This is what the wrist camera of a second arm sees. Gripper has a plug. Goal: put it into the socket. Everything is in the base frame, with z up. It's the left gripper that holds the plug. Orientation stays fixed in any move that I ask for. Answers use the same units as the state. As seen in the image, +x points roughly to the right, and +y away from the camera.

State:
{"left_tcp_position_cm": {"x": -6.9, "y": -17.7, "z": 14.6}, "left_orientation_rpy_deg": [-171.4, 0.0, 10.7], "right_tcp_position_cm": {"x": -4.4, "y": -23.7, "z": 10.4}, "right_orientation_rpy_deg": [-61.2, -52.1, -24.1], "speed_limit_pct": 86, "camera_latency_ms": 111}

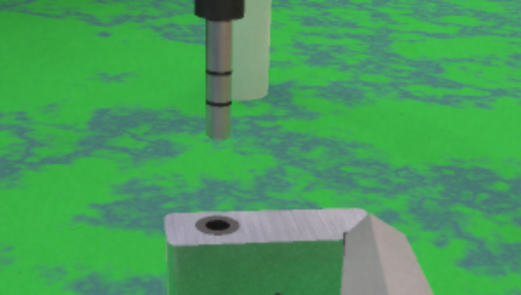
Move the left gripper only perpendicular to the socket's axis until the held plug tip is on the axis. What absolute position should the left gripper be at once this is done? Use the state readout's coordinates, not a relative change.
{"x": -6.9, "y": -17.7, "z": 14.6}
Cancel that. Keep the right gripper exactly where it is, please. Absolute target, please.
{"x": -4.4, "y": -23.7, "z": 10.4}
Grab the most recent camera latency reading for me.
111 ms
